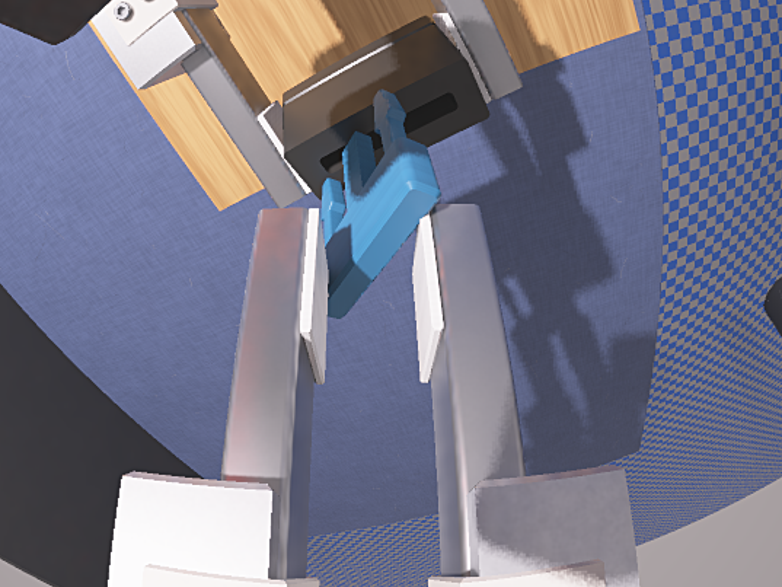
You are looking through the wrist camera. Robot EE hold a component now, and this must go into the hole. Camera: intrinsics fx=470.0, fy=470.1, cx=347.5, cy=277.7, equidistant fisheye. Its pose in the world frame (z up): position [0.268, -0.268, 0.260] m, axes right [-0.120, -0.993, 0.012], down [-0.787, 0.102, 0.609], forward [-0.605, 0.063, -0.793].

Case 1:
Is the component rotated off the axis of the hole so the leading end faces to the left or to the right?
right
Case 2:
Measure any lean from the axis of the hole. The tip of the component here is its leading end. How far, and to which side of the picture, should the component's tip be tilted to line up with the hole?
4° to the left
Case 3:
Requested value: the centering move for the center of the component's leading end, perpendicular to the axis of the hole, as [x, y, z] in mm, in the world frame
[1.1, -8.2, -0.4]
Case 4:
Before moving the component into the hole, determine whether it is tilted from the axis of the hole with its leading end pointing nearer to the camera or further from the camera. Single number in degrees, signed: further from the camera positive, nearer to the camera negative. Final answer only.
-1
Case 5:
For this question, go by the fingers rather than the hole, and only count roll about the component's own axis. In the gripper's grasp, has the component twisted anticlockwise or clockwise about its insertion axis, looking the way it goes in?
Clockwise
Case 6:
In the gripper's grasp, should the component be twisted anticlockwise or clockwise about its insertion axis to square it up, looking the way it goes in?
Anticlockwise
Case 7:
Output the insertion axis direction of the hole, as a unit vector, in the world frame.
[0.21, 0.08, -0.97]
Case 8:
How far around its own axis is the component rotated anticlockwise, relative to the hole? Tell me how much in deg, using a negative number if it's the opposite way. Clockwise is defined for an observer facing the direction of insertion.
35
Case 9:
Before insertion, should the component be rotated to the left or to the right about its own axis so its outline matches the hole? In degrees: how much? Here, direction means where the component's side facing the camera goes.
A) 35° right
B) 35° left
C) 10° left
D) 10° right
A
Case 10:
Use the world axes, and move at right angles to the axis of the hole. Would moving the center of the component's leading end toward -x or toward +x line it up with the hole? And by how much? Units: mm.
+x, 1.1 mm
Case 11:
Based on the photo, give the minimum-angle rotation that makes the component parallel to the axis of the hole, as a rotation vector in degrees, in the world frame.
[4, 2, 1]
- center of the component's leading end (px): (356, 143)
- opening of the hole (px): (388, 133)
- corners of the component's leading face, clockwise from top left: (379, 88), (396, 95), (336, 192), (321, 187)
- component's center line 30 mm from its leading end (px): (366, 229)
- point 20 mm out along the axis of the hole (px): (405, 181)
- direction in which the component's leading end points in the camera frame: [-0.06, -0.78, 0.63]
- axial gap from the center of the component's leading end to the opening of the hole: 1.1 mm
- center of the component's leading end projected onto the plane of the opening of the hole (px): (355, 141)
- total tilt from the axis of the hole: 4°
